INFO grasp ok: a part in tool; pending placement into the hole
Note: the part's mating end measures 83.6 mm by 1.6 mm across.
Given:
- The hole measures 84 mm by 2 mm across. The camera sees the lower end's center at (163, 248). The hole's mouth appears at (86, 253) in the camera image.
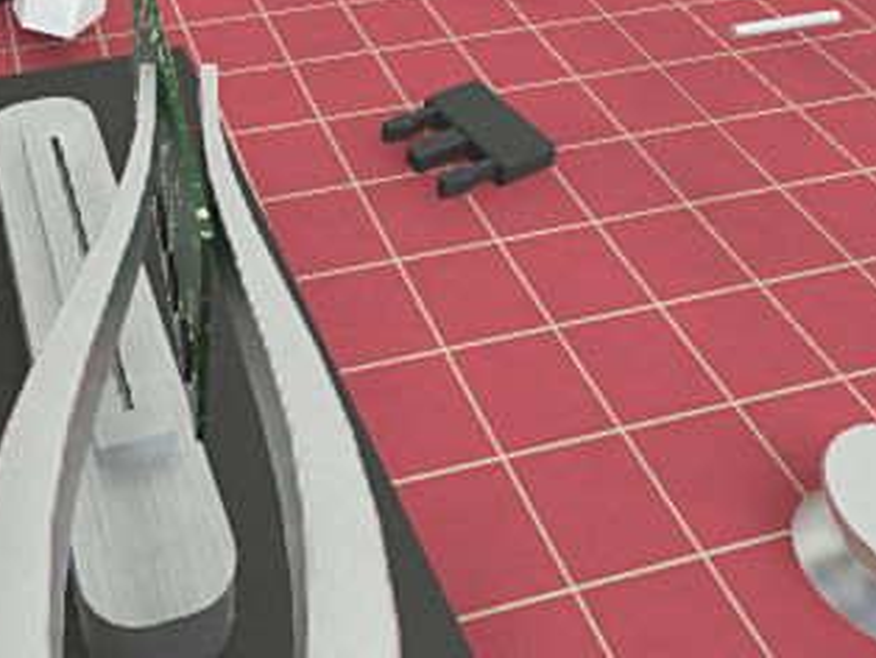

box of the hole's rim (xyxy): [51, 139, 132, 403]
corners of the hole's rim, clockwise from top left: (51, 140), (58, 139), (132, 400), (122, 403)
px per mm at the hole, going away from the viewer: 3.3
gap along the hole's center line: 26.9 mm
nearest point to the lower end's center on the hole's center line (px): (80, 166)
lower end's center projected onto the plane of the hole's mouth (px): (164, 338)
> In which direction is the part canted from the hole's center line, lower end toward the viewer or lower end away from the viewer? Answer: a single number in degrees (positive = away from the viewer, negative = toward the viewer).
2
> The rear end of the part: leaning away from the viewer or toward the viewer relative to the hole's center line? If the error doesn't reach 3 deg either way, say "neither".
neither
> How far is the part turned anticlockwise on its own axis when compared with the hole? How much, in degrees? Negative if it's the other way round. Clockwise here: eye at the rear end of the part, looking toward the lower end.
-7
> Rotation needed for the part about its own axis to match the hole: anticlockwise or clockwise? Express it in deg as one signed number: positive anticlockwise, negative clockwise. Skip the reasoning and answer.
7
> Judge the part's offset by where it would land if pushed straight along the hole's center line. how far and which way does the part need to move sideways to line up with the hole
16.3 mm left
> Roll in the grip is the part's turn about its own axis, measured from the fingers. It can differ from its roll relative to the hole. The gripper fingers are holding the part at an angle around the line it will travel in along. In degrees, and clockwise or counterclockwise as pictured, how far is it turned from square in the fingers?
9 degrees, counterclockwise
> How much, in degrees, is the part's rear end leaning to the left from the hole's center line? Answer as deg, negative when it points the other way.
0
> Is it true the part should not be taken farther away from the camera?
No
